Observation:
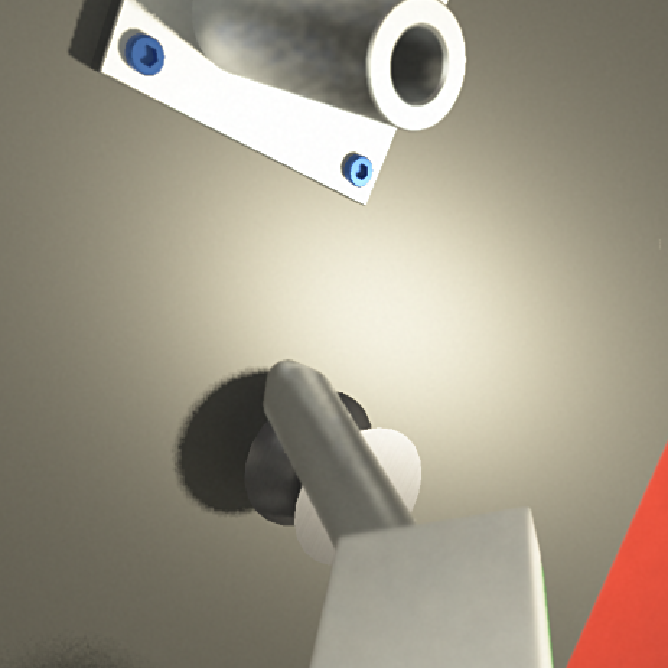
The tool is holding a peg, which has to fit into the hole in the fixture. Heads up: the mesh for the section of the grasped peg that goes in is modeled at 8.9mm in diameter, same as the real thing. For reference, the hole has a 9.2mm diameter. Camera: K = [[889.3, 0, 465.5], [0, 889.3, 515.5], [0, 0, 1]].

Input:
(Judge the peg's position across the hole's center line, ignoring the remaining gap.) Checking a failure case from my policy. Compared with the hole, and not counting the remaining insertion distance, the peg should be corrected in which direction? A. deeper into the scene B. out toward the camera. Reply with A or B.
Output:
A
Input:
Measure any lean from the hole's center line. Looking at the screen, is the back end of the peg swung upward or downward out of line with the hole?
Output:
downward
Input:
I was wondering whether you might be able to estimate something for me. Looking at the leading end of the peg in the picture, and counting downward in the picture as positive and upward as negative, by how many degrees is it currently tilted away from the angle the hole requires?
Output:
-15°
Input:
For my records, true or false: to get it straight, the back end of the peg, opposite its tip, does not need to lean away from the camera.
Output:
False
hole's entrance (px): (419, 65)
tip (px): (285, 375)
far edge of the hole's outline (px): (442, 81)
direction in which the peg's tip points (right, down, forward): [-0.44, -0.65, 0.62]
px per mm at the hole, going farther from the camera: 6.2
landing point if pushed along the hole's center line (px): (244, 346)
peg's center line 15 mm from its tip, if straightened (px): (351, 421)
